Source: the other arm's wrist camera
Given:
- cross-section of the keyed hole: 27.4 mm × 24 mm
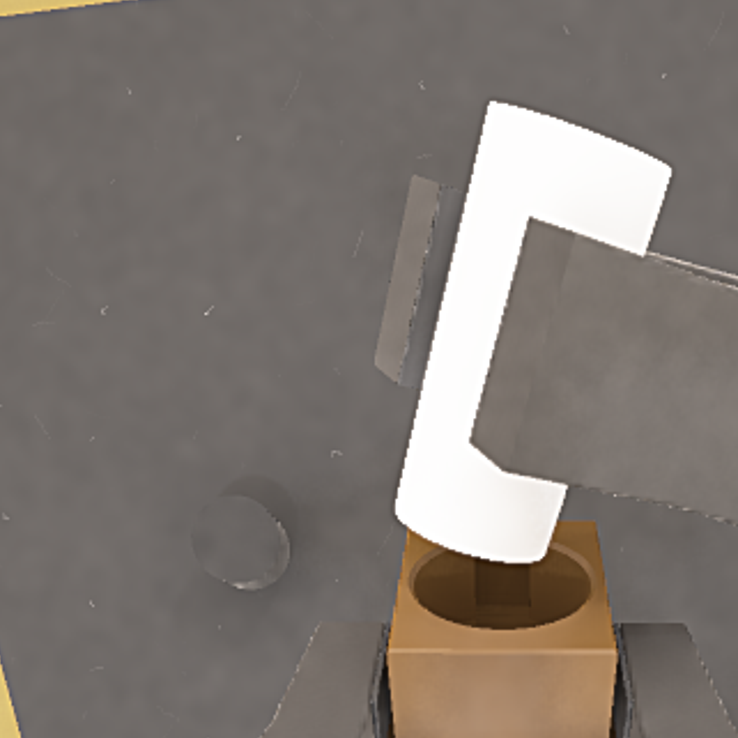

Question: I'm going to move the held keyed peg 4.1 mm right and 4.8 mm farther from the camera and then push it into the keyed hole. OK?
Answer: No. That move goes the wrong way. Swing the held keyed peg's tail end 16.6° left and 9.5° closer to the camera, pivoting on its tip. Turn it 6.3° counterclockwise, as seen from its tail end. Shift the held keyed peg 4.1 mm right and 4.8 mm closer to the camera. Then guide it straight in.
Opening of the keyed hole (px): (502, 578)
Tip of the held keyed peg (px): (471, 528)
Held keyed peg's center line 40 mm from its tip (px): (566, 191)
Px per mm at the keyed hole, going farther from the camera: 3.8
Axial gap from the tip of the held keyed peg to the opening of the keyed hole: 4.8 mm
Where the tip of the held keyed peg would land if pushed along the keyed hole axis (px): (472, 560)
